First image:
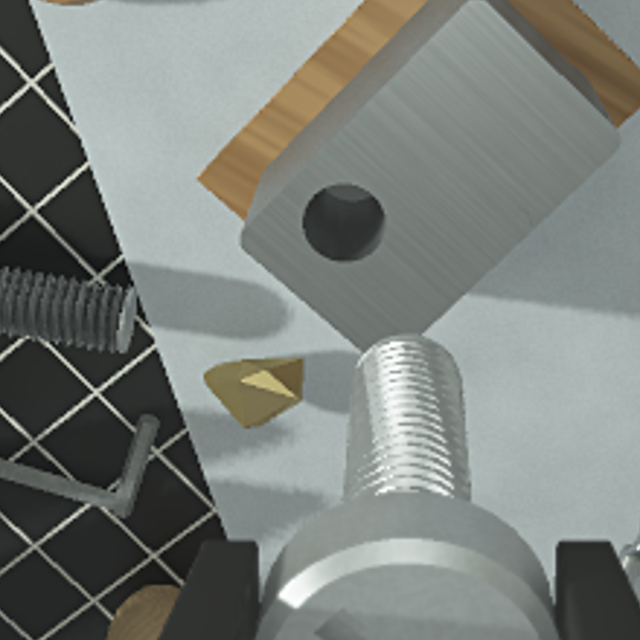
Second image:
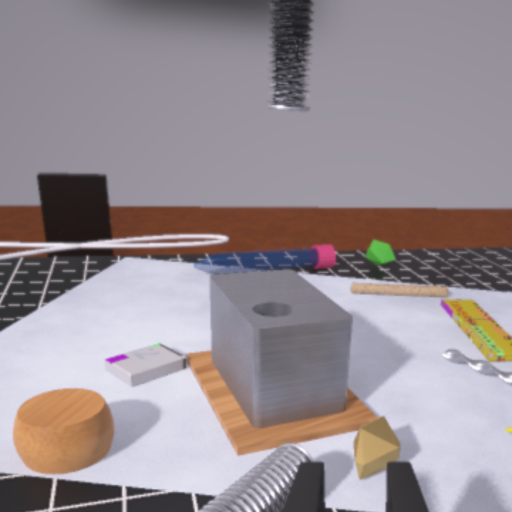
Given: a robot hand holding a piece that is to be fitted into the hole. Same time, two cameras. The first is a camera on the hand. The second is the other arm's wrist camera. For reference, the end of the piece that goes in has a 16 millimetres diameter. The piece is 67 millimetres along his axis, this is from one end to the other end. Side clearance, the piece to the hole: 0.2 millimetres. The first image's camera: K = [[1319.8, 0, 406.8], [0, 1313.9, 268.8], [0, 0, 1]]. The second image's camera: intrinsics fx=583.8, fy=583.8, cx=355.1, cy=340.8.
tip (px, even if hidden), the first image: (407,381)
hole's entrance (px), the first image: (344,223)
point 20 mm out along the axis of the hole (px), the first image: (339,259)
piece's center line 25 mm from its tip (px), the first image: (407,467)
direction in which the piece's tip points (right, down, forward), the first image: [0.00, -0.36, 0.93]
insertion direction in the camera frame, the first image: [0.00, -0.36, 0.93]
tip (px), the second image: (288,109)
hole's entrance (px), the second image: (273,309)
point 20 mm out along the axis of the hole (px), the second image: (274,260)
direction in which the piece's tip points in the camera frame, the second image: [-0.07, 0.92, 0.39]
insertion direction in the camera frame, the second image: [-0.07, 0.92, 0.39]
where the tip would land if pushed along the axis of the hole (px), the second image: (283,299)
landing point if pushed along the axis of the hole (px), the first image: (407,217)
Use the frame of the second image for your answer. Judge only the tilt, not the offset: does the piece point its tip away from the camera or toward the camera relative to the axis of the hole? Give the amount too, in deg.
0 deg
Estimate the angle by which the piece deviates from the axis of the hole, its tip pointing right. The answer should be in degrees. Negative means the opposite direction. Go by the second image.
0
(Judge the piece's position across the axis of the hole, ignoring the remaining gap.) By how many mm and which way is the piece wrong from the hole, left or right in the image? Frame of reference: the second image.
4 mm right
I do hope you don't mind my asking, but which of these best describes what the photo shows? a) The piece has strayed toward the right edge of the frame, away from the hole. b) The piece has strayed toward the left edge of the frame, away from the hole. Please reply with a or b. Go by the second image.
a
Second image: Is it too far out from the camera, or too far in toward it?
Too far out from the camera, 12 mm.
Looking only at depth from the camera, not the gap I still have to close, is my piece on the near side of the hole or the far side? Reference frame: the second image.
It's on the far side.
